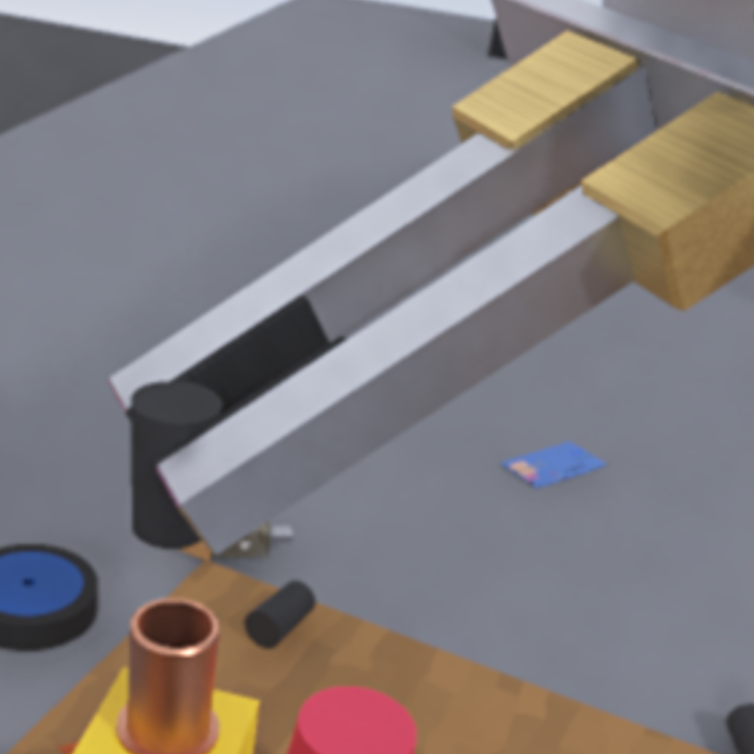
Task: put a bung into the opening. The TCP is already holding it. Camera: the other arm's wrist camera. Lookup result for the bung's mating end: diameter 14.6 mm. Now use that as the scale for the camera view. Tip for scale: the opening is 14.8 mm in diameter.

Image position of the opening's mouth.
(175, 624)

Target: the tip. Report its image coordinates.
(169, 527)

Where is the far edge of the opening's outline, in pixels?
(176, 601)

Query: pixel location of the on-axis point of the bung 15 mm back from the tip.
(173, 456)

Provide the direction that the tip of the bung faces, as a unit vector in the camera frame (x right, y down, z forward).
[-0.10, 0.80, 0.59]

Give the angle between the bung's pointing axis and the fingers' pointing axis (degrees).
58

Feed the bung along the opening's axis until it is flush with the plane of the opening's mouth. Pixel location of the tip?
(163, 623)

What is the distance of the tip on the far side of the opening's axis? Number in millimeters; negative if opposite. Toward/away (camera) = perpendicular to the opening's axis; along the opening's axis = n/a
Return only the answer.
0

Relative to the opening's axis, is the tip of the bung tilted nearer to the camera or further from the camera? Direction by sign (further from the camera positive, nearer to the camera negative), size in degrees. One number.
0
